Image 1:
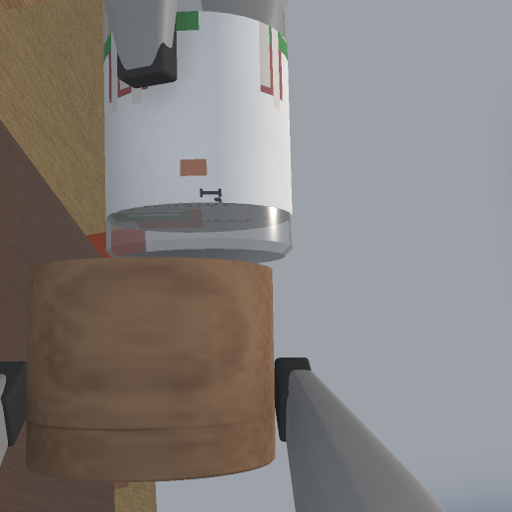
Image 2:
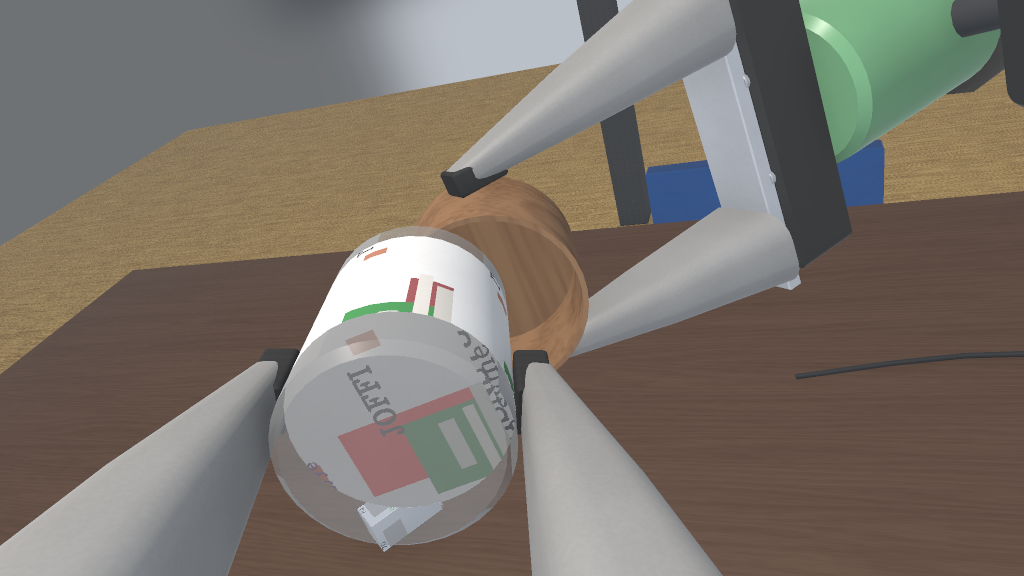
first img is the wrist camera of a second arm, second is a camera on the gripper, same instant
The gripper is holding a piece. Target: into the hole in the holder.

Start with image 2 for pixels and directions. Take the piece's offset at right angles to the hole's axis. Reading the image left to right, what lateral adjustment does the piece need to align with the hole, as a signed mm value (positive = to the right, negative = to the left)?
+19 mm
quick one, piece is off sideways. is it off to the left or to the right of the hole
to the left
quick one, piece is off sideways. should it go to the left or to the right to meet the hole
to the right
